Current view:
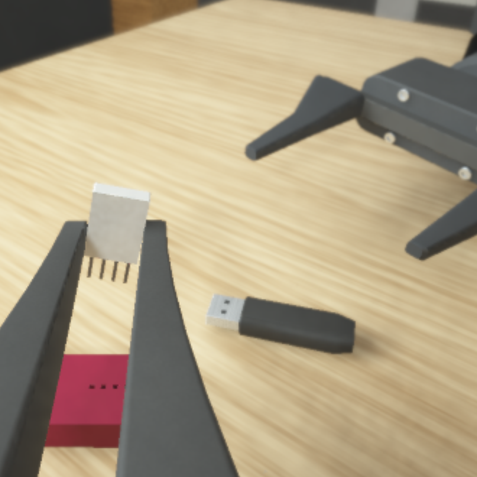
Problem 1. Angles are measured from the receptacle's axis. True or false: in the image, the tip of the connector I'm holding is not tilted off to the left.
False
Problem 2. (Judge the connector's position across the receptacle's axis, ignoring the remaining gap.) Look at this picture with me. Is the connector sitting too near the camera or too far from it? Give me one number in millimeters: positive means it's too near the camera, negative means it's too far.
-11.5 mm
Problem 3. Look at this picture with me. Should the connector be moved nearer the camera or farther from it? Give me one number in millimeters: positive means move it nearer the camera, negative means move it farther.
+11.5 mm
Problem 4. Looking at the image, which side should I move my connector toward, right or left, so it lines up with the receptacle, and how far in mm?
Left, 2.1 mm
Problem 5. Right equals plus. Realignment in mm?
-2.1 mm
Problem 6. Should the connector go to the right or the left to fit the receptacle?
It should go to the left.
